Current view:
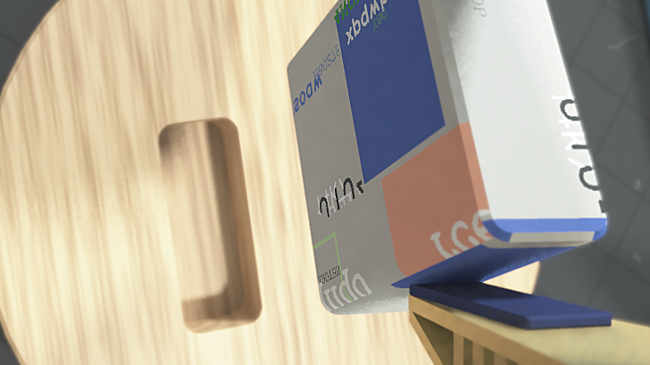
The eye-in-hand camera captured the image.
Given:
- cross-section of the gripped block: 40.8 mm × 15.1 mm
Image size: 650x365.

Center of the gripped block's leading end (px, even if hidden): (346, 180)
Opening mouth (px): (211, 225)
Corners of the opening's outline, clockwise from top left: (155, 125), (236, 114), (264, 321), (185, 336)
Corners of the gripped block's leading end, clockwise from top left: (287, 63), (365, 67), (409, 307), (324, 311)
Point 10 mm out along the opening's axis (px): (225, 228)
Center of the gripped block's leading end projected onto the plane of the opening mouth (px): (258, 179)
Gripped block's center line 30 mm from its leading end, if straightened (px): (458, 182)
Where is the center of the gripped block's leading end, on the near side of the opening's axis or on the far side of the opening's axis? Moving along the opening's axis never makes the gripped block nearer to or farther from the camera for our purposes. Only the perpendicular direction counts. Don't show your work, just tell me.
Far side
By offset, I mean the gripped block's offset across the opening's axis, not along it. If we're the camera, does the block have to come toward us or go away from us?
toward us
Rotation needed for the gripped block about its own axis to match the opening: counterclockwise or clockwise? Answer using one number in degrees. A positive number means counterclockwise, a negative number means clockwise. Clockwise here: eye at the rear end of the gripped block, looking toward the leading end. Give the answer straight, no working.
+8
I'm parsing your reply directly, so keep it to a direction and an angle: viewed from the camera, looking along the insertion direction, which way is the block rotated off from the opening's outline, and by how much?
clockwise 8°
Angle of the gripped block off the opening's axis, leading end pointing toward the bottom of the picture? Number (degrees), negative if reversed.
+20
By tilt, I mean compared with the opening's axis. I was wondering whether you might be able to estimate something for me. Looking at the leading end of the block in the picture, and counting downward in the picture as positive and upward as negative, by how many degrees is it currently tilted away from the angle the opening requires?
+20°
